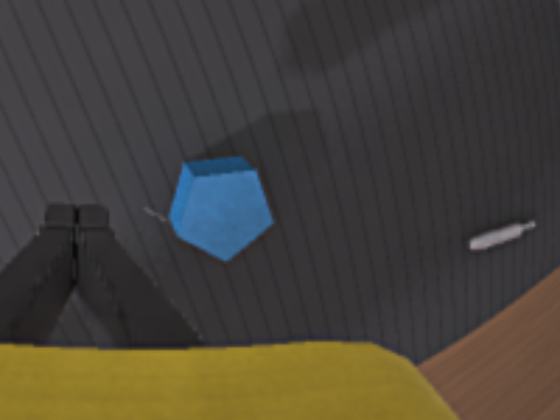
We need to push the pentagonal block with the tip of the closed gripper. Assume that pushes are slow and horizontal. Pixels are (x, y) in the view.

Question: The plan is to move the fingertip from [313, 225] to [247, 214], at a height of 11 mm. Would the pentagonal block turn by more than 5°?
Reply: No.
